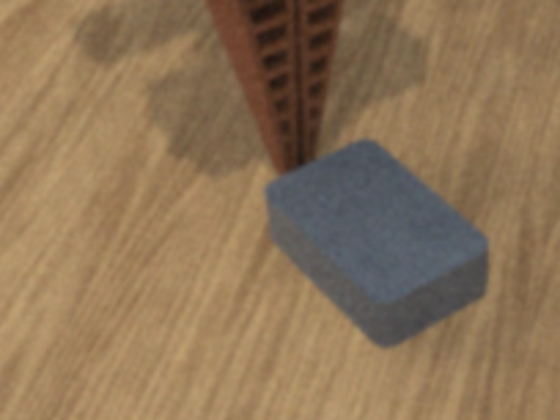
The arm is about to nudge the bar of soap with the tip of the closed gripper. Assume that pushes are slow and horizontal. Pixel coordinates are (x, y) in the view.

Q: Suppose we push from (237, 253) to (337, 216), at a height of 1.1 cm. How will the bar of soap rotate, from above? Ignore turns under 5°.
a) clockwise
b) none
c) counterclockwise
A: a
